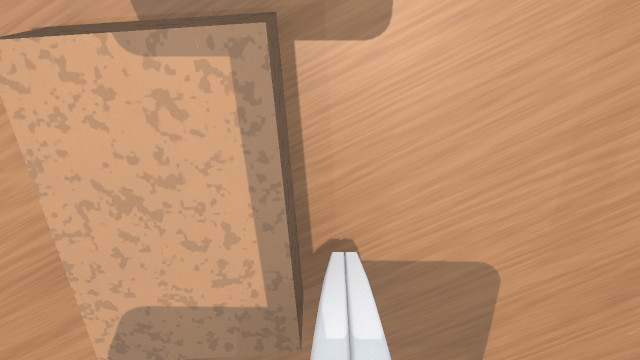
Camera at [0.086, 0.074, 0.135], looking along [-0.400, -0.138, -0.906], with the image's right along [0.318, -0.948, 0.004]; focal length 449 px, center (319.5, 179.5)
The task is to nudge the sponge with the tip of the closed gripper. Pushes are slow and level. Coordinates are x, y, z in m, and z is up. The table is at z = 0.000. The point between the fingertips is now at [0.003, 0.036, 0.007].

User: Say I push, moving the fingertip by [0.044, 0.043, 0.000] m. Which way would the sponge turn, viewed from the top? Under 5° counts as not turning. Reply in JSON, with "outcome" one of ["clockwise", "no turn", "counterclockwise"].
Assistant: {"outcome": "counterclockwise"}

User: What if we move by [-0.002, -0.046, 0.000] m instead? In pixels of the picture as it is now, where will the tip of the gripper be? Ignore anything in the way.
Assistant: [462, 298]
